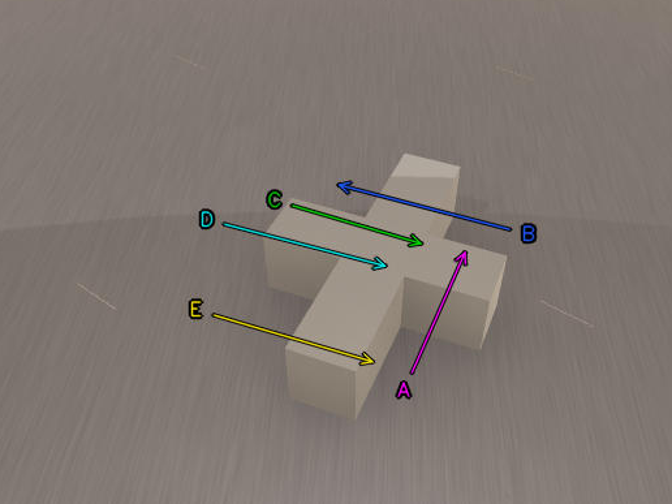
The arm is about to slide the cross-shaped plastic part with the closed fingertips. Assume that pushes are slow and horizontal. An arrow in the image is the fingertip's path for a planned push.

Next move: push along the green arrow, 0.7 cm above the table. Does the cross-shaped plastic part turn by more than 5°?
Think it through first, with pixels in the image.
The push goes from [292, 205] to [420, 243].
In the image, it goes mostly right.
The center of mass is at [382, 271]. Projected to the push's height, it's at [382, 282].
The push's line passes above the center of mass.
Pushing right, above the center of mass, turns it clockwise.
Answer: Yes.
